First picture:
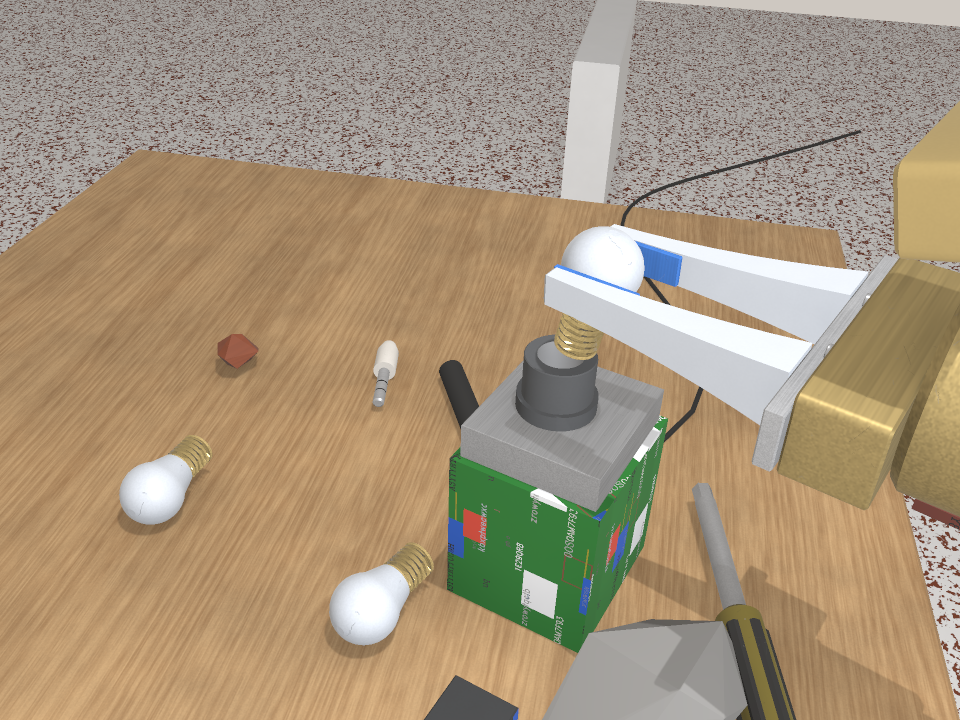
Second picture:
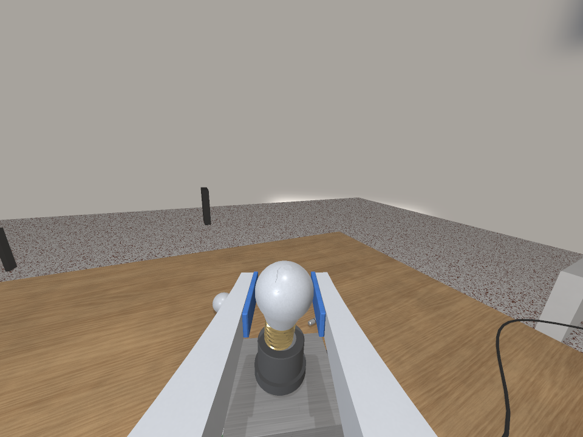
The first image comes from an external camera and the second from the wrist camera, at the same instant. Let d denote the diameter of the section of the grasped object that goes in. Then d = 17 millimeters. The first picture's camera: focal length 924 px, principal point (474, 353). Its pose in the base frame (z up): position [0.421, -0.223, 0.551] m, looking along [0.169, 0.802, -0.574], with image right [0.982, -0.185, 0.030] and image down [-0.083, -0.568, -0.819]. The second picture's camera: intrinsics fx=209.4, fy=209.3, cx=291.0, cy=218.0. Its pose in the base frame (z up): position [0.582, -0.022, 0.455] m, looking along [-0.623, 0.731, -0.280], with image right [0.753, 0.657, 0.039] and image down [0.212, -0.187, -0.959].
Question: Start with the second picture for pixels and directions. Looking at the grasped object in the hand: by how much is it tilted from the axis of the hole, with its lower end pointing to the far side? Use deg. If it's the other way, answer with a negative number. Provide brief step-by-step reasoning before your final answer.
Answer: Lower end at (278, 336)
30 mm back along its center line: (283, 298)
If it were straight, that would be at (279, 291)
The difference has a component of 6.2 px to the near side
At about 1.22 px/mm, that's 6.2 / 1.22 = 5.1 mm
Its top leans asin(5.1 / 30) = 10° that way, so its lower end points to the far side
Final answer: 10
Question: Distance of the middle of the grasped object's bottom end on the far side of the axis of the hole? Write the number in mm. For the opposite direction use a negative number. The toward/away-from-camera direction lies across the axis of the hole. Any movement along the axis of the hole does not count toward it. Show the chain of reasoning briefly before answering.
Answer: The second picture: lower end at (278, 336), hole at (281, 337)
The first picture: lower end at (575, 346), hole at (561, 354)
Let g be the gap along the axis, d the offset away from the second picture's camera, and s the offset to the right in the second picture
s ≈ -1.5 mm
In the second picture it looks 0.4 mm out along the axis: 0.7 g + 0.72 d + 0.01 s = 0.4
In the first picture it looks 4.8 mm across the axis (right is positive): -0.88 d + 0.48 s = 4.8
Solving: g = 7.0 mm, d = -6.3 mm
Final answer: -6.3
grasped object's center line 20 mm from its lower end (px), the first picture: (590, 303)
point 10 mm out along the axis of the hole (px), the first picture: (563, 332)
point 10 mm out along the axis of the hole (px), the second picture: (281, 324)
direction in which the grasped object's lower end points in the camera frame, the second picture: [-0.11, 0.89, 0.44]
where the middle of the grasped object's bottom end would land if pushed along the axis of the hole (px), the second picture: (278, 346)
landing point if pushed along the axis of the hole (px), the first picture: (573, 362)
